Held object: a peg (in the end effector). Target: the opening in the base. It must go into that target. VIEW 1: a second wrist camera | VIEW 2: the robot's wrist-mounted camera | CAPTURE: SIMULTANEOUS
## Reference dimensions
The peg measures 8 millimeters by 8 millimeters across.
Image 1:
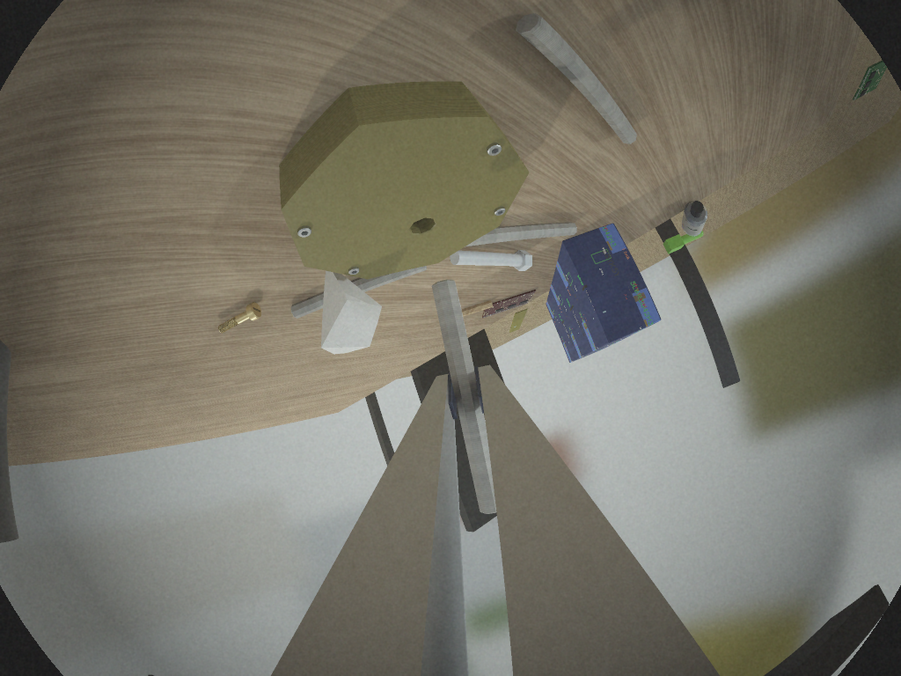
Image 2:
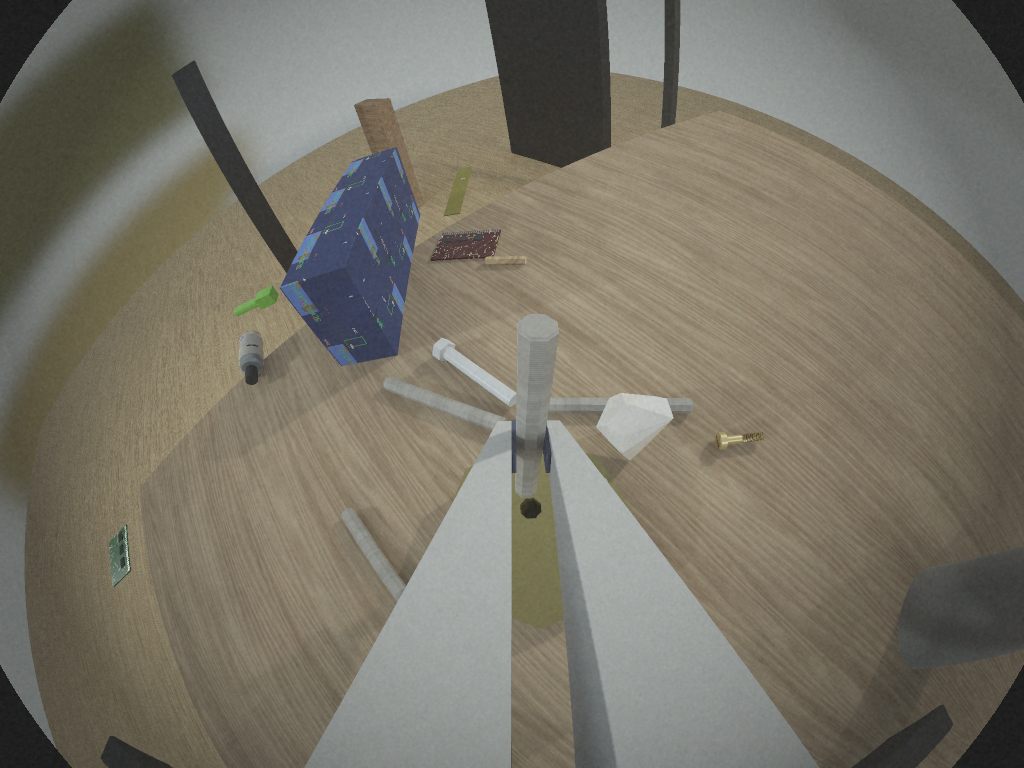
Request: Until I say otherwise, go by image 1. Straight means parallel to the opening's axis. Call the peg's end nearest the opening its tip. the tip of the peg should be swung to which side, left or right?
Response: left
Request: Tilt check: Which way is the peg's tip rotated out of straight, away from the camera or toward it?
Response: The tip is rotated 7° toward the camera.
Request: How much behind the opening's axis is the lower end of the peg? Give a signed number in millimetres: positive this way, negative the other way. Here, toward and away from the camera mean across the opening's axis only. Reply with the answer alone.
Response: 2.8
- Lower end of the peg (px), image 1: (443, 282)
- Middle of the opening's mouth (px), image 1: (422, 226)
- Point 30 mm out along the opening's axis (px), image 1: (449, 298)
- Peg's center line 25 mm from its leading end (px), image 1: (458, 353)
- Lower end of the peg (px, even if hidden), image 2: (525, 488)
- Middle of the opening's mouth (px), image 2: (530, 508)
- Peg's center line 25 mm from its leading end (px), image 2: (528, 459)
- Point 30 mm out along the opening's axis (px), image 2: (523, 490)
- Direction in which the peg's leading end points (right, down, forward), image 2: [0.00, 0.63, 0.78]
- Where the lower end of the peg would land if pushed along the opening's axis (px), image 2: (530, 502)
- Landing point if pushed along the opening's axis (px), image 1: (424, 230)
